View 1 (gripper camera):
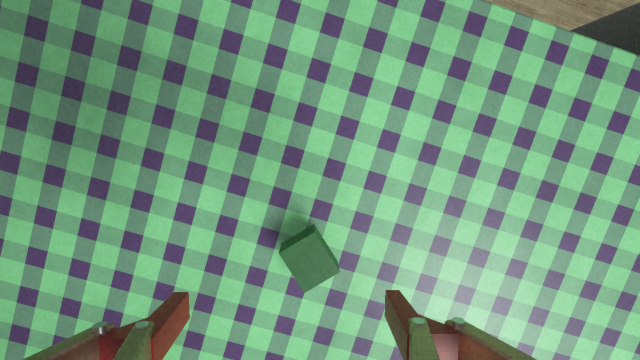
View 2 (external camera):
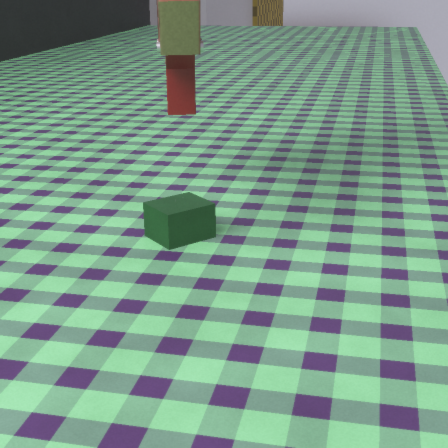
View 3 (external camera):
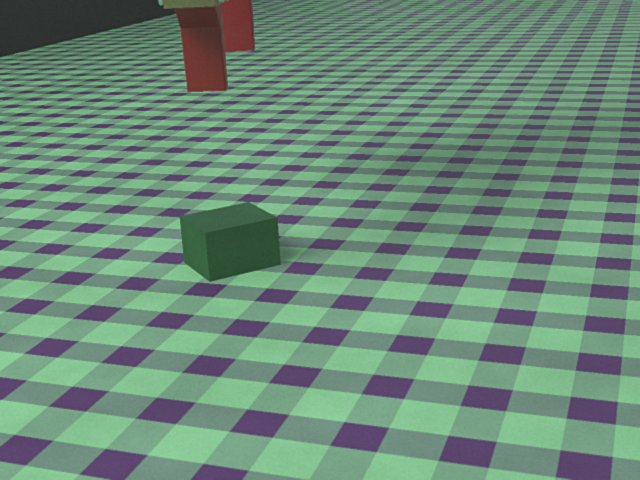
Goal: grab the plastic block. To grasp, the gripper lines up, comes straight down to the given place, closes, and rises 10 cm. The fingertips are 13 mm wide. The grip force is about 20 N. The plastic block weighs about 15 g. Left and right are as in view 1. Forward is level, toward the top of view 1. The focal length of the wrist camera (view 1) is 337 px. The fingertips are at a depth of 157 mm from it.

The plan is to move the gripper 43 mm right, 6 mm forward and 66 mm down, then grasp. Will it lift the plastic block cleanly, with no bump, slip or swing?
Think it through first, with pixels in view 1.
Open fingertips: (289, 245) and (426, 244)
Their height above the table: 13 mm
Way in: a finger hits the plastic block at (282, 259).
Answer: No.

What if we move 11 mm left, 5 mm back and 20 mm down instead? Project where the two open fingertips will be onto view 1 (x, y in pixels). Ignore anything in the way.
(182, 296) and (356, 294)

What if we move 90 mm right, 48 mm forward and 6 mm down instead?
(381, 199) and (571, 198)

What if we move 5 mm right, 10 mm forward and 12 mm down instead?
(207, 274) and (391, 273)

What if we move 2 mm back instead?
(189, 309) and (384, 306)

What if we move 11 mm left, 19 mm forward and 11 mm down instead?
(172, 258) and (358, 256)

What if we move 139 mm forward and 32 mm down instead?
(197, 12) and (378, 15)
